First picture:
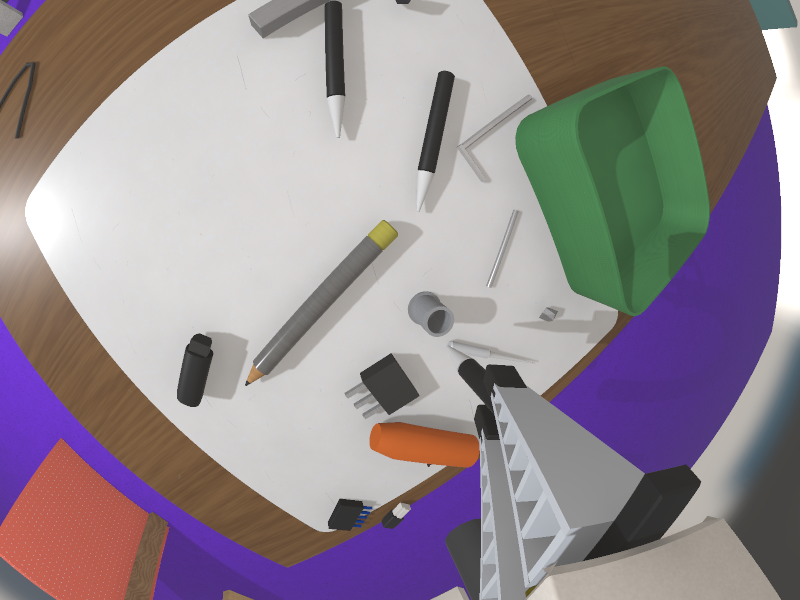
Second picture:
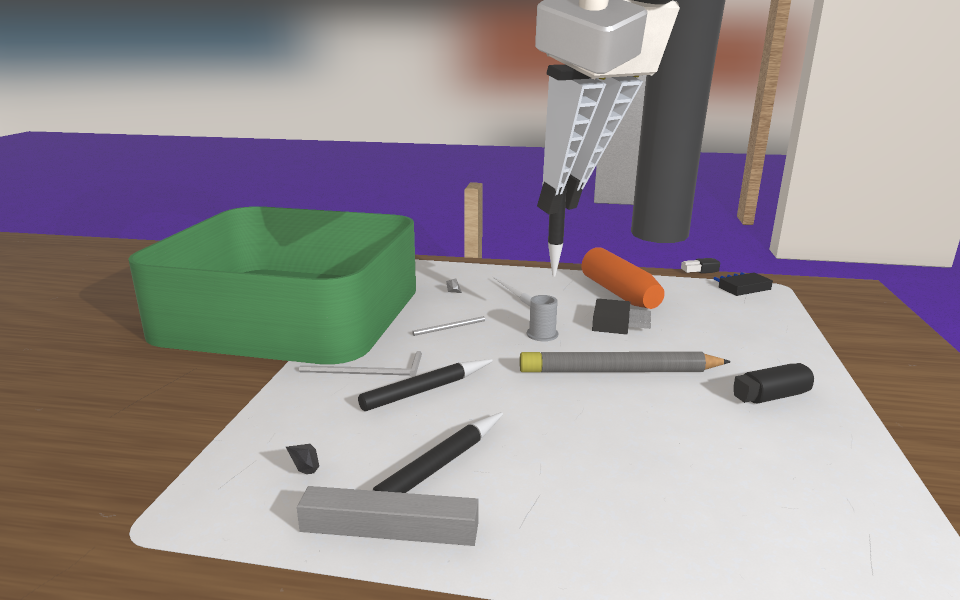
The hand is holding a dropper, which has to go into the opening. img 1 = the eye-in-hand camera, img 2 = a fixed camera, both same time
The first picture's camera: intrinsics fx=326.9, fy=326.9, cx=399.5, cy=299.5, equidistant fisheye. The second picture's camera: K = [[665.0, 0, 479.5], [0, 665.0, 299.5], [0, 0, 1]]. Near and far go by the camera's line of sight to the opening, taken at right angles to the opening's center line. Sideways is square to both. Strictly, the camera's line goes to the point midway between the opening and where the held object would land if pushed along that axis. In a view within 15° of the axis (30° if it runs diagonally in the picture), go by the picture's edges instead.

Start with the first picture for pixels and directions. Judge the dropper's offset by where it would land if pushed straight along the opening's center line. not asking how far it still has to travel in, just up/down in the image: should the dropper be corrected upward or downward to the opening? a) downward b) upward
b
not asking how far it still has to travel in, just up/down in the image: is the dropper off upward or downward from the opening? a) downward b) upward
a
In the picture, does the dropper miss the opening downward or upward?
It misses downward in the picture.
